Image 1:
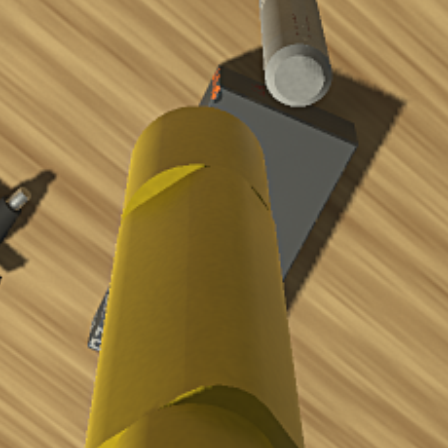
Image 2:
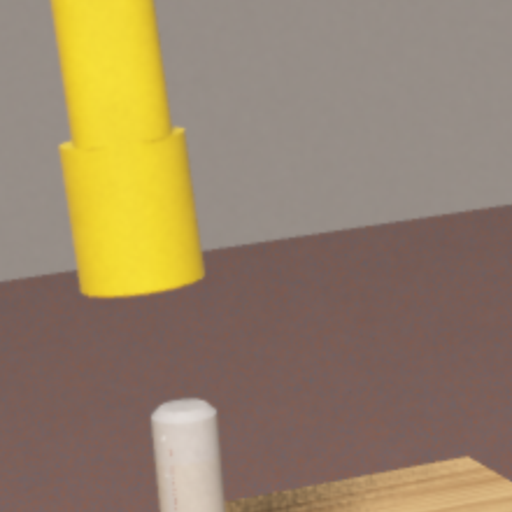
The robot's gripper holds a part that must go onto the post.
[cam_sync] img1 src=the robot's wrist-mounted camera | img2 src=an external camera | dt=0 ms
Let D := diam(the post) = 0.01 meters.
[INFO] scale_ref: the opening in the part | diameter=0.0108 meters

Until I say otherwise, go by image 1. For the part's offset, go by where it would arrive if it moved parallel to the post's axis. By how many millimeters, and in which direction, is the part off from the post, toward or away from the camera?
3.3 mm away from the camera
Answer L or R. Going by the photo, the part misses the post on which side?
L
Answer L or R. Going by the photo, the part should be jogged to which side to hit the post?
R
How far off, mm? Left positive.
14.6 mm
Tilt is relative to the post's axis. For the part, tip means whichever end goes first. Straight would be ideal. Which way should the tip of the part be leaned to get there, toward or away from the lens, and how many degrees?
Toward the lens, 4°
